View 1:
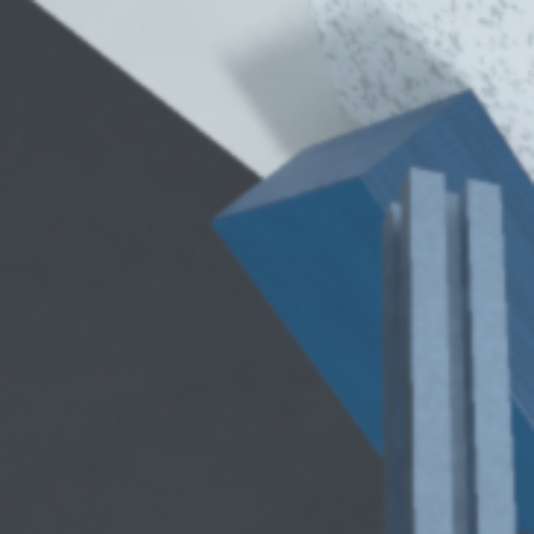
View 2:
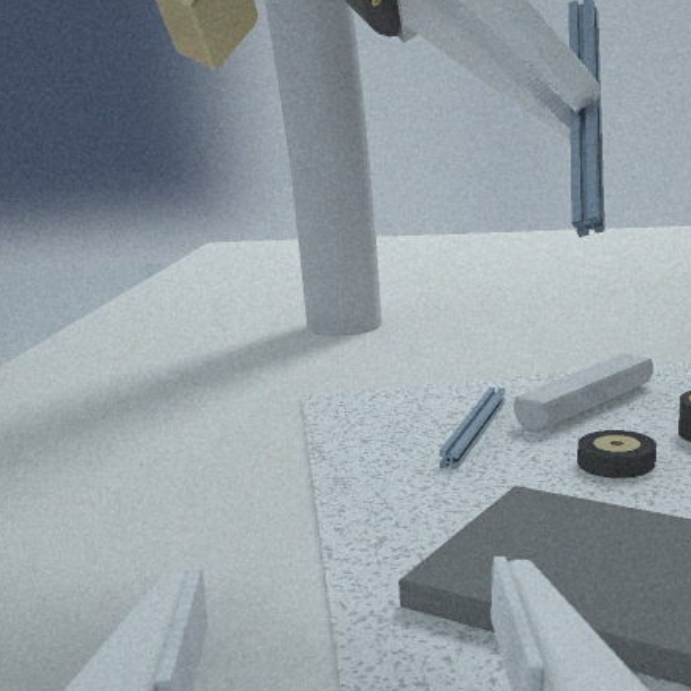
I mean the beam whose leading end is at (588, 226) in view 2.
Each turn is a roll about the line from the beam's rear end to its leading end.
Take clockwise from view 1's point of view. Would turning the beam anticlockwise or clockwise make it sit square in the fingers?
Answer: Anticlockwise
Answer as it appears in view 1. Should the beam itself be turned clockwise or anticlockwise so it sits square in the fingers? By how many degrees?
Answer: 19° anticlockwise
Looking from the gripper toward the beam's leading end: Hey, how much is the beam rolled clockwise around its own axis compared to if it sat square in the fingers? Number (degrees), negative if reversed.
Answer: 19
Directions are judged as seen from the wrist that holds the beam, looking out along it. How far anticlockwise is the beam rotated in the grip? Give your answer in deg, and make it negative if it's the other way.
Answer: -19
